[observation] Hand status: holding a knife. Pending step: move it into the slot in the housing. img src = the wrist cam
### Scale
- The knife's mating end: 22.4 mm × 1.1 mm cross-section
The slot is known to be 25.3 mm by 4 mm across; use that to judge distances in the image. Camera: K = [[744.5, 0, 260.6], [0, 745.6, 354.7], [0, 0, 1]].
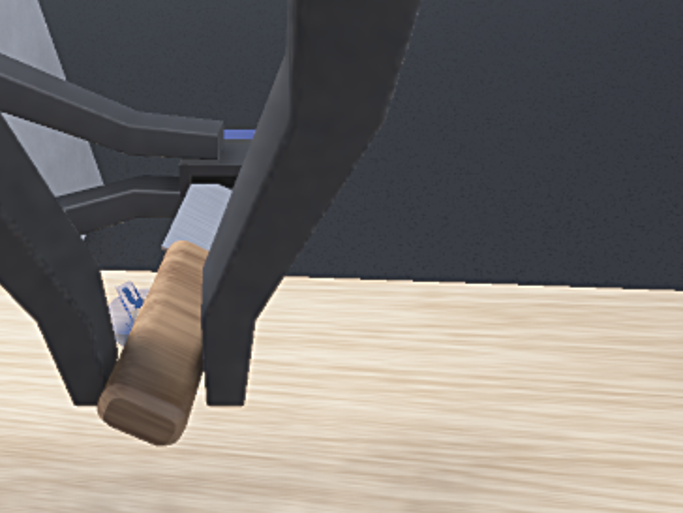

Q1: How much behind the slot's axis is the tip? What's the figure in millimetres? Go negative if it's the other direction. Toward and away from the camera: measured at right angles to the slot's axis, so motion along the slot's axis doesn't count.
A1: -2.0
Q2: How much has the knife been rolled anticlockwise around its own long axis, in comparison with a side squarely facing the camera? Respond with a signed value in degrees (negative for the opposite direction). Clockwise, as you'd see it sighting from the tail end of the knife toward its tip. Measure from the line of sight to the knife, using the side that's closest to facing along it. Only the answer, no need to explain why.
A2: -4.6
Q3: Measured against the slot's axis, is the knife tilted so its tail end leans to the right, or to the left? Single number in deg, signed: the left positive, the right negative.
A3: 8.9
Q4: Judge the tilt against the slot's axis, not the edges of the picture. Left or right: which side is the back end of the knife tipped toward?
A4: Left
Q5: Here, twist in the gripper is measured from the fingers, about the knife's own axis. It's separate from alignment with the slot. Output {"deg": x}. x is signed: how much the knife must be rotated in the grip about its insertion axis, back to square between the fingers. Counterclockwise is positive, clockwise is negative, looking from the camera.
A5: {"deg": 23.9}
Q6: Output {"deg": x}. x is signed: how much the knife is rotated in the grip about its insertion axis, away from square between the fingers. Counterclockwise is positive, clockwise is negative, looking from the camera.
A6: {"deg": -23.9}
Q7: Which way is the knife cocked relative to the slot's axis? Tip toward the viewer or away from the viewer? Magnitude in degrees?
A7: 6.2° toward
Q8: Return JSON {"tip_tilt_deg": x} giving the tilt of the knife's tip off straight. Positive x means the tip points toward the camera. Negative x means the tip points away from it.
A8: {"tip_tilt_deg": 6.2}
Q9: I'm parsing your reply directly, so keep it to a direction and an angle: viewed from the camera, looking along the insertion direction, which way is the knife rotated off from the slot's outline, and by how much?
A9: clockwise 24.4°
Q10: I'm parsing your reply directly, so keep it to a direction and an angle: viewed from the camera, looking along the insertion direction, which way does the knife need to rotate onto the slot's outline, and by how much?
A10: counterclockwise 24.4°
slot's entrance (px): [228, 182]
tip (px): [228, 190]
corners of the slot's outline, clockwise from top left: [190, 176], [267, 176], [266, 188], [191, 187]
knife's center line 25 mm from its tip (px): [213, 229]
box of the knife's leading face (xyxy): [217, 184, 238, 195]
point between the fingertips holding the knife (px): [161, 376]
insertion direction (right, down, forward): [-0.02, -0.55, 0.83]
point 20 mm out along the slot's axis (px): [227, 205]
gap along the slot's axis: 12.1 mm
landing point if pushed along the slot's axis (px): [228, 176]
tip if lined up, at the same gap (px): [228, 195]
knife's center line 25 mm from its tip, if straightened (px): [226, 221]
